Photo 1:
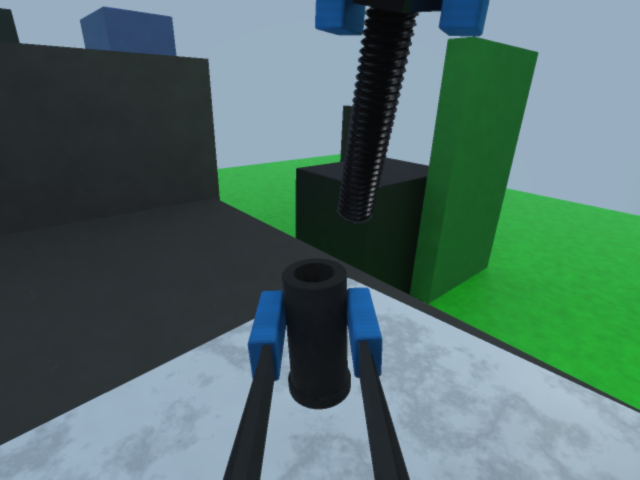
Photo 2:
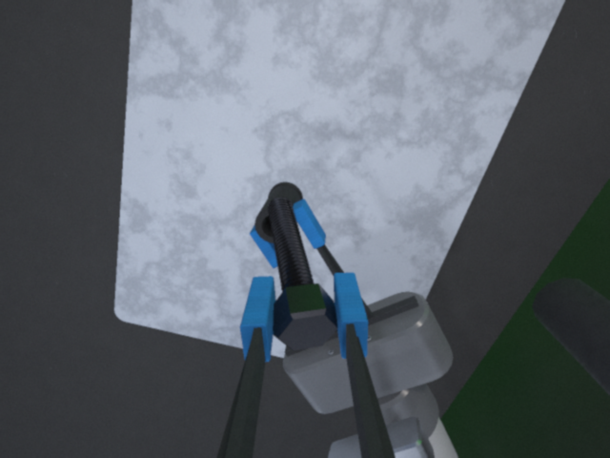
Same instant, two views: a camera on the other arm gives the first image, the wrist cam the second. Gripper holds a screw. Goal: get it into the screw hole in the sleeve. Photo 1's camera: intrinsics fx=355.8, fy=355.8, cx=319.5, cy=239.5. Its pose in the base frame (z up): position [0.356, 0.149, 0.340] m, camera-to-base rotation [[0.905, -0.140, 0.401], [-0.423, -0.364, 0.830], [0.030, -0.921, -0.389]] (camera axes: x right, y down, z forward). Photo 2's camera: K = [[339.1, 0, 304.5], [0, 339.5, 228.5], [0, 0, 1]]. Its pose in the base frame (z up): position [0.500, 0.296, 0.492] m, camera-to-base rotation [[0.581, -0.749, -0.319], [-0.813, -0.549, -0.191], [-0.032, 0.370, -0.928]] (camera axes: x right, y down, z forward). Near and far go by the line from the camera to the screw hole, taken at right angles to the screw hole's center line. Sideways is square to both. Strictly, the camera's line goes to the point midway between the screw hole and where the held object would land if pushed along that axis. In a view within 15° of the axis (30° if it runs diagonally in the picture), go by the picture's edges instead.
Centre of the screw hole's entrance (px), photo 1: [314, 272]
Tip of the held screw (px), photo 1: [354, 212]
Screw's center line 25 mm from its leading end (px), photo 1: [364, 162]
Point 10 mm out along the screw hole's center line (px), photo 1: [313, 250]
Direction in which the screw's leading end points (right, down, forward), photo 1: [-0.08, 0.72, 0.69]
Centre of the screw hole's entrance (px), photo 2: [273, 226]
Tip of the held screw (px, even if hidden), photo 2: [279, 206]
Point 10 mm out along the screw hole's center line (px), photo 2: [270, 232]
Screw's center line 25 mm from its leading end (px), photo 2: [285, 231]
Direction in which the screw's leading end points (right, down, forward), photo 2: [-0.18, -0.61, 0.77]
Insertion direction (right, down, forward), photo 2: [0.09, -0.40, 0.91]
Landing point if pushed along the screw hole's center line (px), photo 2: [284, 196]
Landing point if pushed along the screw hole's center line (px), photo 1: [354, 255]
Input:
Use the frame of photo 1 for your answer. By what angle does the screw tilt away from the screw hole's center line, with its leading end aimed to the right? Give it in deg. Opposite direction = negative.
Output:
-7
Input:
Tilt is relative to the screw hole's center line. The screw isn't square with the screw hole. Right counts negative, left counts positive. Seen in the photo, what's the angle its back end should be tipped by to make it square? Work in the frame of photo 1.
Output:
7°
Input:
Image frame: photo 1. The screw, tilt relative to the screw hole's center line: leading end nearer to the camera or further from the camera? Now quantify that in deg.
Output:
20° further
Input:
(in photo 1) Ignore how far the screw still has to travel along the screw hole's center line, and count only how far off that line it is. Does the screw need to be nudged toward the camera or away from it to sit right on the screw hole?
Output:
Toward it
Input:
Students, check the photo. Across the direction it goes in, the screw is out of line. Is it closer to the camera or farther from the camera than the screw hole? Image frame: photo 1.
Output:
Farther
